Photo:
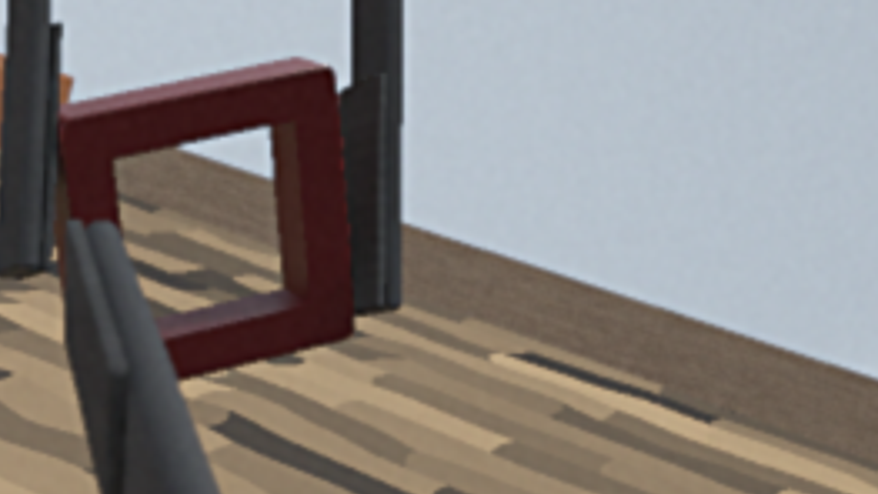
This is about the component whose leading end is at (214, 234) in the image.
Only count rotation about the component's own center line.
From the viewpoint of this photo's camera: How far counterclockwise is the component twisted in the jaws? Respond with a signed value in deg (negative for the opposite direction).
19
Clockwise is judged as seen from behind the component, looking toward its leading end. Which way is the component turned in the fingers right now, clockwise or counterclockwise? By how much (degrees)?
clockwise, 19°
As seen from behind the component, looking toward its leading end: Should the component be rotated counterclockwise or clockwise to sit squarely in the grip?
counterclockwise
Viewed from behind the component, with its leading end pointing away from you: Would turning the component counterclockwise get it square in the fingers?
yes
